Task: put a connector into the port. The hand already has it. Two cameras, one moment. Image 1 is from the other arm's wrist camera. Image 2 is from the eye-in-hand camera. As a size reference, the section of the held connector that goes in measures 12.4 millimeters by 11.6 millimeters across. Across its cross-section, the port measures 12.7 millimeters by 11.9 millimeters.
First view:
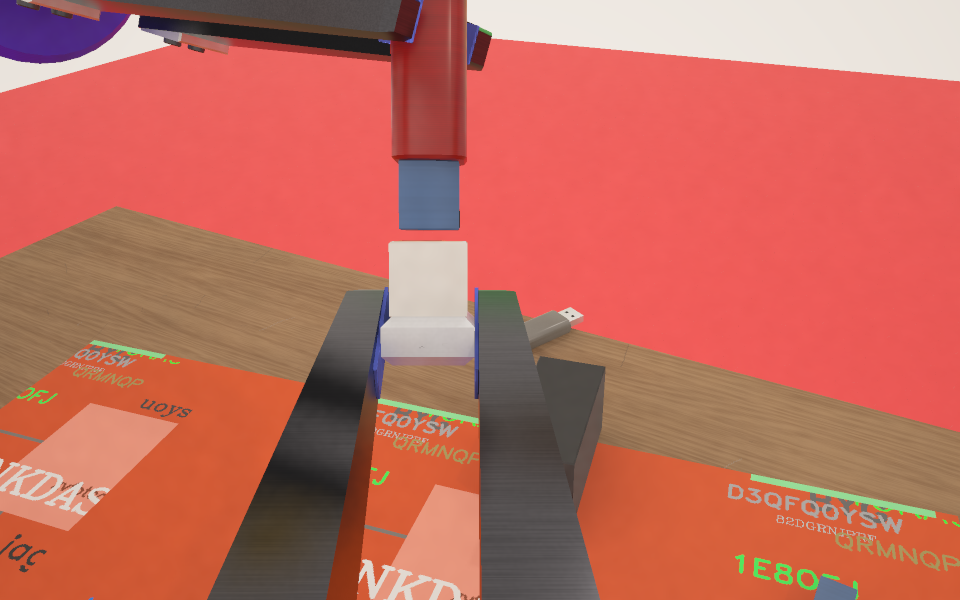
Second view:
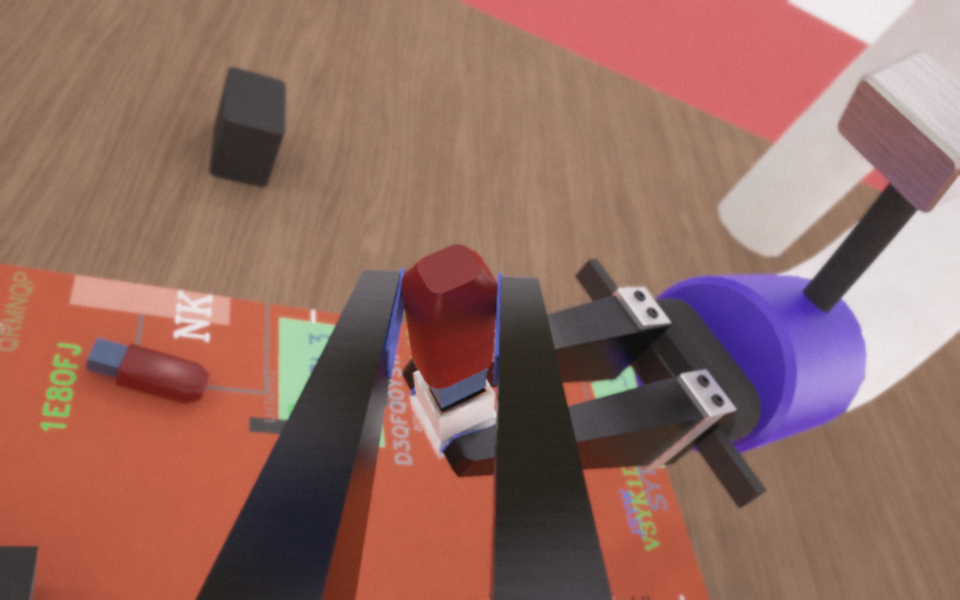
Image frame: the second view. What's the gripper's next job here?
It's lined up and straight, so guide it straight in.
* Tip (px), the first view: [430, 230]
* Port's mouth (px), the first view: [430, 241]
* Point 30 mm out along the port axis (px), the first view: [429, 89]
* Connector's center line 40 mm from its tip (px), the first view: [430, 27]
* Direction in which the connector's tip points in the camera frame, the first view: [0.00, 1.00, 0.08]
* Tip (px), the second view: [453, 379]
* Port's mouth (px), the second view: [453, 383]
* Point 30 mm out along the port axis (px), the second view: [451, 325]
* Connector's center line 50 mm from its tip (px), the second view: [448, 270]
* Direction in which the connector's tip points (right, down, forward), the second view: [-0.01, 0.52, 0.86]
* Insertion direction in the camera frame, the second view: [-0.01, 0.52, 0.86]
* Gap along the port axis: 2.2 mm
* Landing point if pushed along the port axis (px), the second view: [453, 382]
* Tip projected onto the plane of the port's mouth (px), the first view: [430, 241]
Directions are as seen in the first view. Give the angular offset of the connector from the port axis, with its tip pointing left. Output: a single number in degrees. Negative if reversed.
0
